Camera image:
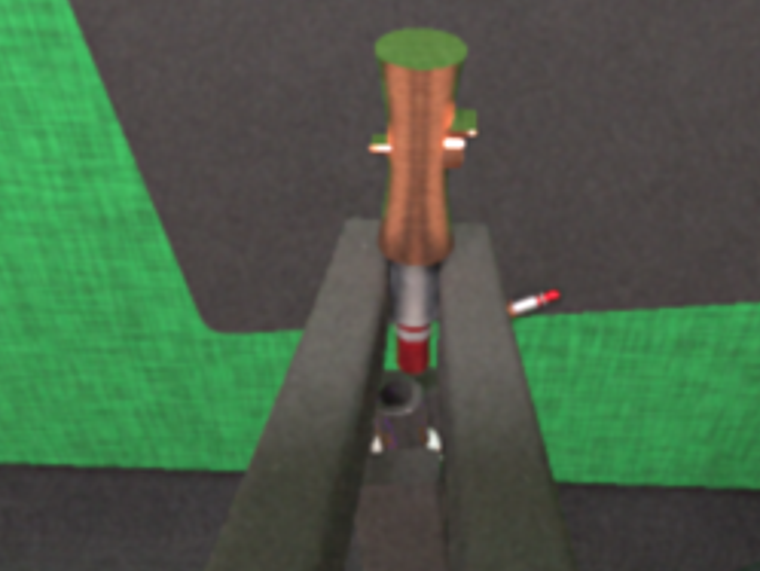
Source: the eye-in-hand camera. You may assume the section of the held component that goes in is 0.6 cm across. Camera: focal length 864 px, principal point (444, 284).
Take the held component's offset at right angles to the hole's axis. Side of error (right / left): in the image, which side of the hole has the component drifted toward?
Right
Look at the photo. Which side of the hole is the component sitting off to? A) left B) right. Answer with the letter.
B
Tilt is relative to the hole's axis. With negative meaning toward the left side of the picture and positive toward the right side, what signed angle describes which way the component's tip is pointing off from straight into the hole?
-7°
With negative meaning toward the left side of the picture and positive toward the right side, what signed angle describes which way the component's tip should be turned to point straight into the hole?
+7°
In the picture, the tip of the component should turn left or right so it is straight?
right
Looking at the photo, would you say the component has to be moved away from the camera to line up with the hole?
Yes
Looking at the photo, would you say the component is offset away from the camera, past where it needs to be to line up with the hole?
No
